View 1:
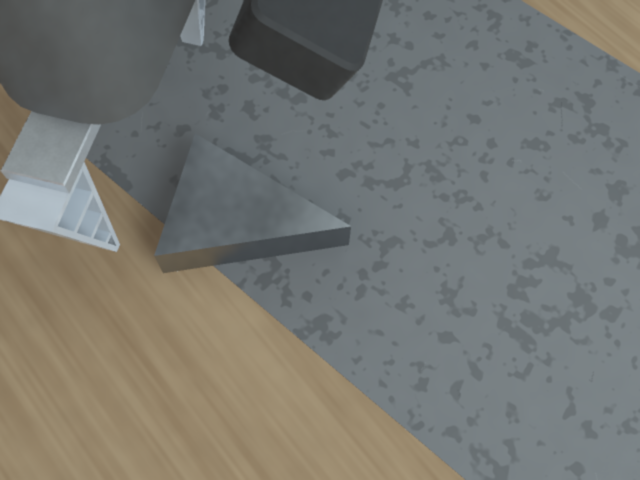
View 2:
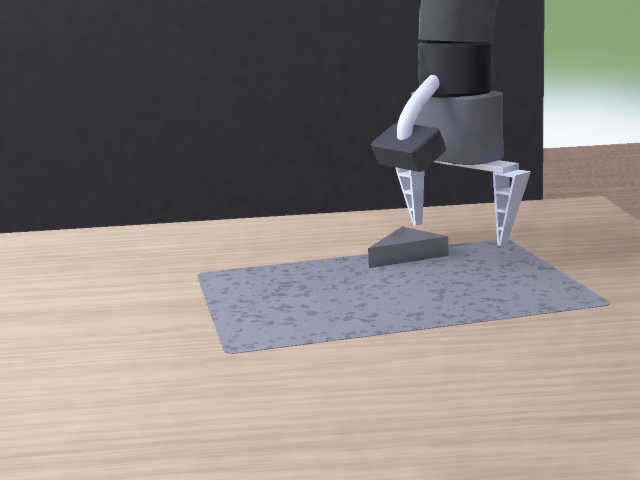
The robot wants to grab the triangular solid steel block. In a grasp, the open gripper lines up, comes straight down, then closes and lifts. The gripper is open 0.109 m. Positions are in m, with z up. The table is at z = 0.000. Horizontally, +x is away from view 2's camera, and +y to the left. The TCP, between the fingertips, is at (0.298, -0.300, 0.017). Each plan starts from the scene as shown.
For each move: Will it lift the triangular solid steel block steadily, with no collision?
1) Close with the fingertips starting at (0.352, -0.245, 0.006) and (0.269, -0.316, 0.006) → No
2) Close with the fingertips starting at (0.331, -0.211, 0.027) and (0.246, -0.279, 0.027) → No
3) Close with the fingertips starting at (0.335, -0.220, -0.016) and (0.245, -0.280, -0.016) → No
